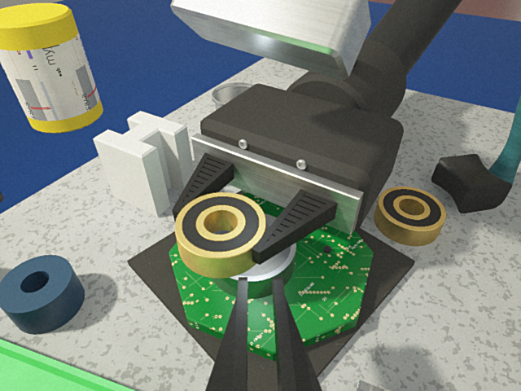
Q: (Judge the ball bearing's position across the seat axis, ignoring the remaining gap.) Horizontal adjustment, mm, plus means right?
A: 14 mm
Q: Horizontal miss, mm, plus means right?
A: -14 mm
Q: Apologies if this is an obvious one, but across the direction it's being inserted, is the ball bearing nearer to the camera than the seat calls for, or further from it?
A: nearer
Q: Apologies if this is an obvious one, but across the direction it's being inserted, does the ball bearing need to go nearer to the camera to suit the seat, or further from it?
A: further
